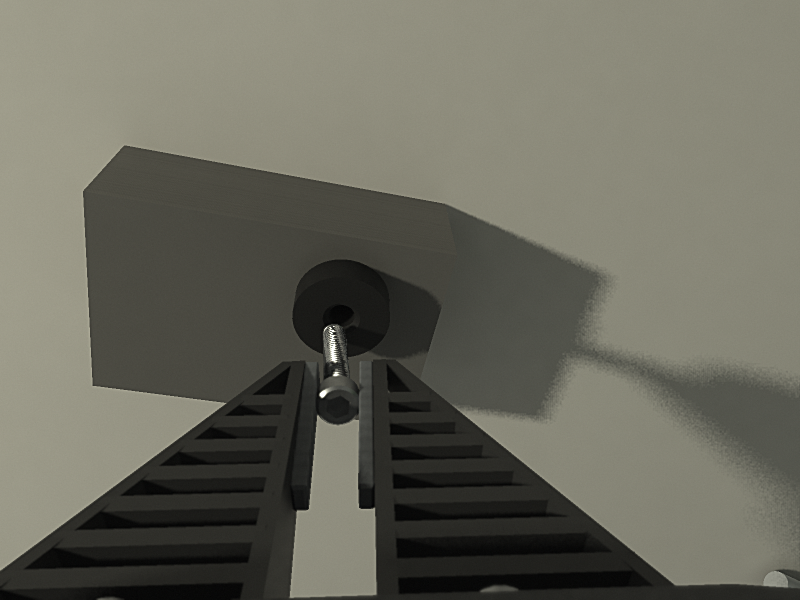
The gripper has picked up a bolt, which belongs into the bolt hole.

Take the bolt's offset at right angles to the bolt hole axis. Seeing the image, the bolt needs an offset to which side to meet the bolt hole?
The right
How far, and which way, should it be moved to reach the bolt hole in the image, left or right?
1 mm right
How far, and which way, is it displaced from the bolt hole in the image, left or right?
1 mm left
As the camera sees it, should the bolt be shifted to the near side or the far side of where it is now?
the near side
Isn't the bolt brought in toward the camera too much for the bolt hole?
No
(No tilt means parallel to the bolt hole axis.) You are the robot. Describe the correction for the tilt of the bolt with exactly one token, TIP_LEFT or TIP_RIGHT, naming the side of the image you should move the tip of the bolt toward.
TIP_RIGHT
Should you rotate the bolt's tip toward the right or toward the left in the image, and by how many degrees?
Toward the right, 3°
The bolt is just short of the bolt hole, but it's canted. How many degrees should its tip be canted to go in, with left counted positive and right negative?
-3°
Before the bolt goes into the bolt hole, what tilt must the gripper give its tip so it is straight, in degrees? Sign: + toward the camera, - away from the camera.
+13°
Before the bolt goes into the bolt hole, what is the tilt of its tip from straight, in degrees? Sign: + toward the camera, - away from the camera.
-13°
